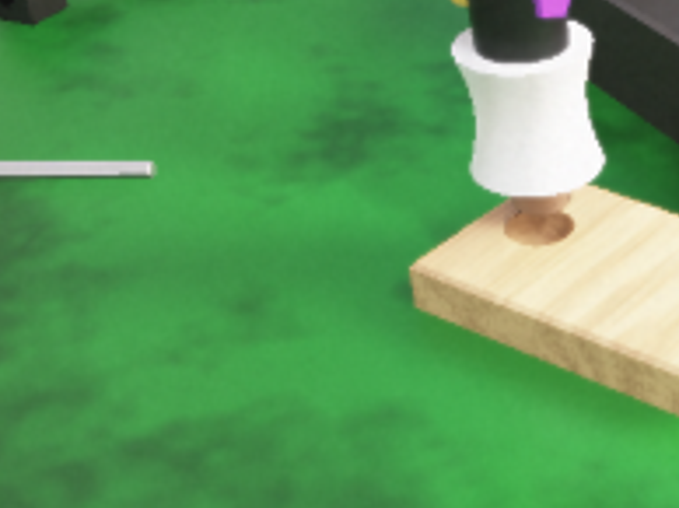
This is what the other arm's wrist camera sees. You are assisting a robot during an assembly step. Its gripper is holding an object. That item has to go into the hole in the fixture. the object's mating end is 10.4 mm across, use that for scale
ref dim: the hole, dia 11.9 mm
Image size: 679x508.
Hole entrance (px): (539, 226)
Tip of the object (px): (542, 200)
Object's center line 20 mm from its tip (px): (529, 97)
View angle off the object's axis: 59.3°
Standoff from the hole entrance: 2 mm
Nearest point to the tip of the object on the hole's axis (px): (538, 216)
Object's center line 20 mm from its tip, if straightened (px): (532, 98)
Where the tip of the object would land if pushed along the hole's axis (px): (543, 211)

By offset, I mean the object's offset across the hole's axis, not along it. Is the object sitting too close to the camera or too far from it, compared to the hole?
Too far

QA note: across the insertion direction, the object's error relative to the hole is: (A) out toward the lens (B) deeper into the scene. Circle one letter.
B

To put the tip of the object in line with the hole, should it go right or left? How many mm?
1 mm left

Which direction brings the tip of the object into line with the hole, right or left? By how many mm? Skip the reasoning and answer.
1 mm left
